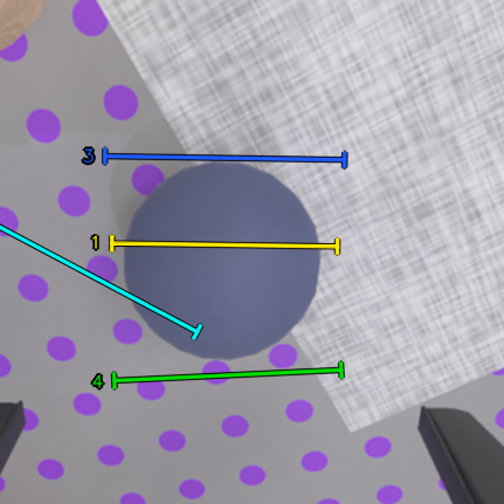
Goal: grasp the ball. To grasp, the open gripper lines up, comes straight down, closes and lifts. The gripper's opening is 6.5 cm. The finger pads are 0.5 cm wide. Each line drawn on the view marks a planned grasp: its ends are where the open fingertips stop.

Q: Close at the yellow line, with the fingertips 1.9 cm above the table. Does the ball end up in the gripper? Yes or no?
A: Yes
